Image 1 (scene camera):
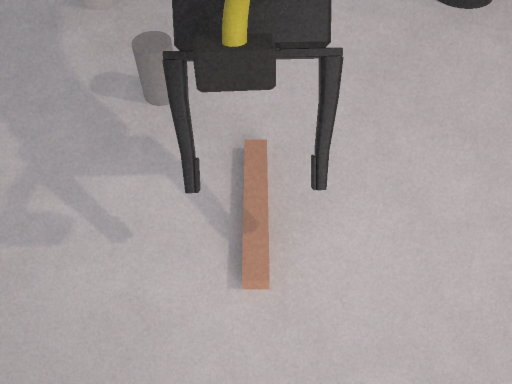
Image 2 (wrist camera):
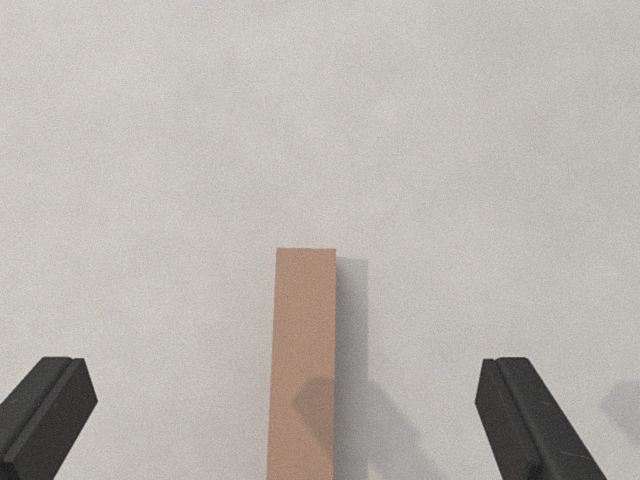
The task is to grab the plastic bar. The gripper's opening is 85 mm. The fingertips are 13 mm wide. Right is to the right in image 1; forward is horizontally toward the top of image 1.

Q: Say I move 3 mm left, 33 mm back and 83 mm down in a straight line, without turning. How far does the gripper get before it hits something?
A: About 81 mm
